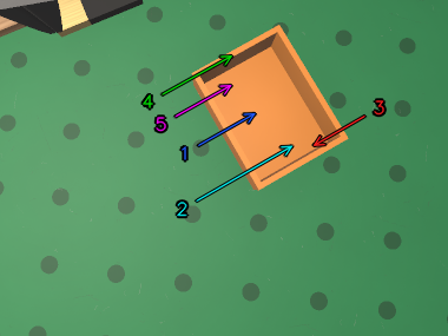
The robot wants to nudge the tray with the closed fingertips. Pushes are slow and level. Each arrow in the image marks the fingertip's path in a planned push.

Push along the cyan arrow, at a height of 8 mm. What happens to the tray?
It slides, and turns counterclockwise by about 40° (seen from above).

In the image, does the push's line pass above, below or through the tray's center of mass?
Below it

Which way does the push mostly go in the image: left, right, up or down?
right
